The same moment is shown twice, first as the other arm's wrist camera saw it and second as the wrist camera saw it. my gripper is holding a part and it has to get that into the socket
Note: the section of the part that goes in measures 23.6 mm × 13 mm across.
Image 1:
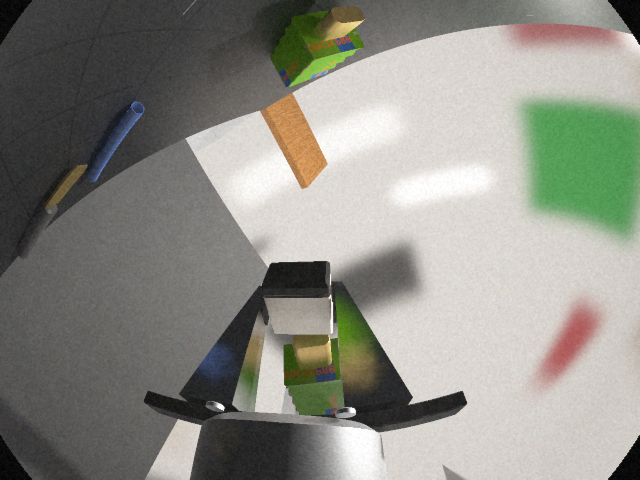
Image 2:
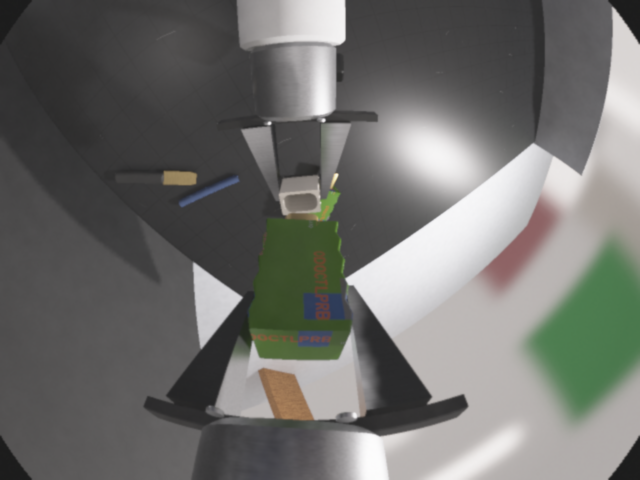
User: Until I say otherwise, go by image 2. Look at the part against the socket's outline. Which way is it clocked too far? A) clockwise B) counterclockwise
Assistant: A

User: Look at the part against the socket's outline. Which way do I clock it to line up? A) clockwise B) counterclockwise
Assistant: B

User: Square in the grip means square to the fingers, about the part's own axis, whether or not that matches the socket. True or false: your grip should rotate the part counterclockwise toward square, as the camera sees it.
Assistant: True

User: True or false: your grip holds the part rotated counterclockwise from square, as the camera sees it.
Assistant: False

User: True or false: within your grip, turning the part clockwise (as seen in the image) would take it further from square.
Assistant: True

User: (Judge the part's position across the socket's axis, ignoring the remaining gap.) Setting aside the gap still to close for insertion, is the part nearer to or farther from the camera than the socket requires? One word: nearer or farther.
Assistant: farther

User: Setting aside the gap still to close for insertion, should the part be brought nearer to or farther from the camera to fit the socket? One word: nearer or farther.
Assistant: nearer

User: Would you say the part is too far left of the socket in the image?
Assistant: No
